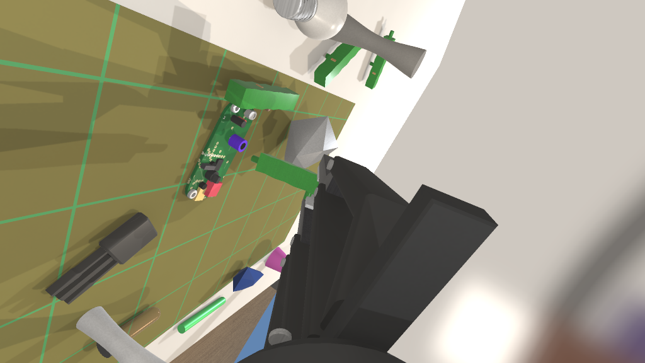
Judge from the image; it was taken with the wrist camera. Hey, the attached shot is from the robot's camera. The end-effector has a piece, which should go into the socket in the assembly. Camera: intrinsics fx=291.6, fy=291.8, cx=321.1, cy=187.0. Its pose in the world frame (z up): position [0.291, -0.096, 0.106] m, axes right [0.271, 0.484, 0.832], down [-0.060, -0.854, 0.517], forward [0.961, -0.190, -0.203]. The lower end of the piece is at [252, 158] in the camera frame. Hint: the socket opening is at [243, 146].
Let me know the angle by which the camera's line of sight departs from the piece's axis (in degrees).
59°
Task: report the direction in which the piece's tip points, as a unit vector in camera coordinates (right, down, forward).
[-0.89, -0.36, 0.28]
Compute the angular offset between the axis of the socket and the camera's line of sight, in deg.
61°
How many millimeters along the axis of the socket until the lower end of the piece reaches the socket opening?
10.4 mm
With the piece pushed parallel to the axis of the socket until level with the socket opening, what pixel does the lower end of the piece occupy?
[240, 150]
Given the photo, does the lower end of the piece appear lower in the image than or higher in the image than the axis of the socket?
Lower
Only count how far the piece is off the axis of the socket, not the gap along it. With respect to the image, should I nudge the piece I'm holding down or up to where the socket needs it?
up
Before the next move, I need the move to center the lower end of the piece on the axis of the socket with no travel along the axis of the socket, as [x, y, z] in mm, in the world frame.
[0.7, 3.1, 0.0]
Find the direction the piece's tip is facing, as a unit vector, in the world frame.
[0.05, -0.18, -0.98]
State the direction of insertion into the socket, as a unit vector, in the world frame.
[0.00, 0.00, -1.00]
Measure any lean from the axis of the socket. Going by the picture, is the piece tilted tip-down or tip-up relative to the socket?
tip-down
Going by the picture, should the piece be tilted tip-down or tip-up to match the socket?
tip-up
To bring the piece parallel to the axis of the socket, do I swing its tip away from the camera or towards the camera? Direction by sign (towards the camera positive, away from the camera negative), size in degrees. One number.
5
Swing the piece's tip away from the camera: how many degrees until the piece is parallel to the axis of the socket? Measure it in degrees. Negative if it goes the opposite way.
-5
